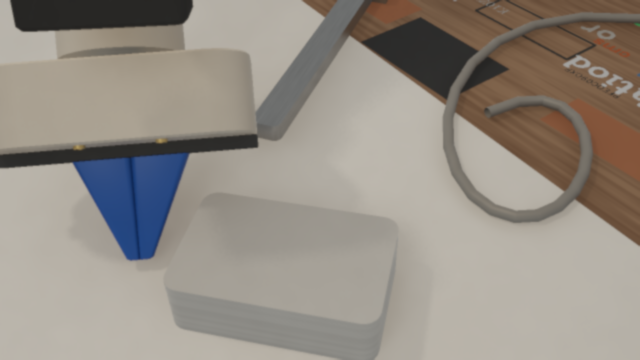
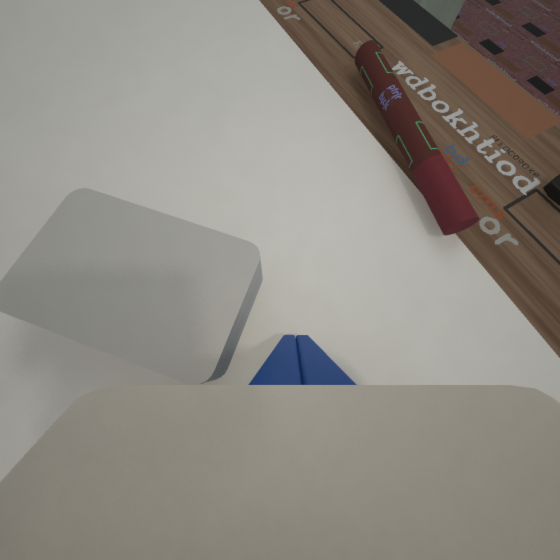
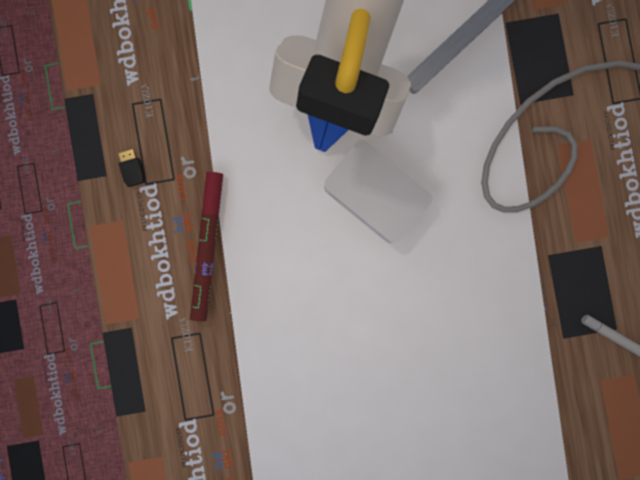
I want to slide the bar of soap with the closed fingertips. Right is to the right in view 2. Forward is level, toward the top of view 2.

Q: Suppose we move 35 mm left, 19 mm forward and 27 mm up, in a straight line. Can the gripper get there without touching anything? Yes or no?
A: No

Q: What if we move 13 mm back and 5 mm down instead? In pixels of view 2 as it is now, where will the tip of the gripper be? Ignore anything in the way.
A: (295, 369)
